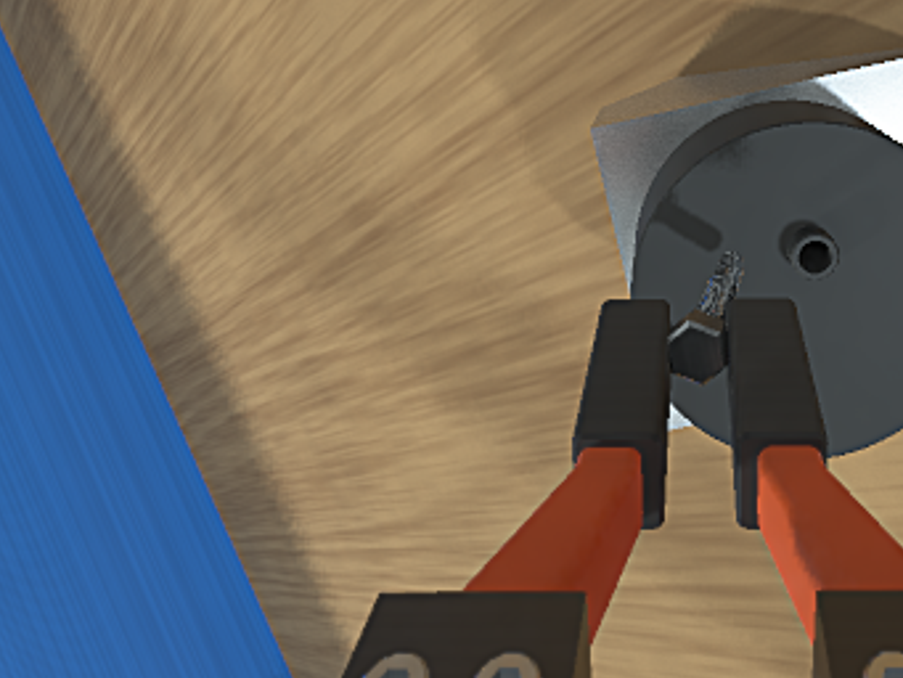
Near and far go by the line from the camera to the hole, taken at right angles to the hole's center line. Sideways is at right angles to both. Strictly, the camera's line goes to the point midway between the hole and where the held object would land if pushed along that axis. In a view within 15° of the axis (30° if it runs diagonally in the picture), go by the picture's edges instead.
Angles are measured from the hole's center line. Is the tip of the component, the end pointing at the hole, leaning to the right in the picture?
Yes
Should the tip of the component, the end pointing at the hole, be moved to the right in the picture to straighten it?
No
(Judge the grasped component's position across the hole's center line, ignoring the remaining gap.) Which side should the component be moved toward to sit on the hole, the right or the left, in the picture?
right
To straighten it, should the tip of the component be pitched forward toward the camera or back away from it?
The tip should be pitched forward toward the camera.
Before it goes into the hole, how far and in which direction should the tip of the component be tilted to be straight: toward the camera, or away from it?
9° toward the camera
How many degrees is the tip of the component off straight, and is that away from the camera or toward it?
9°, away from the camera
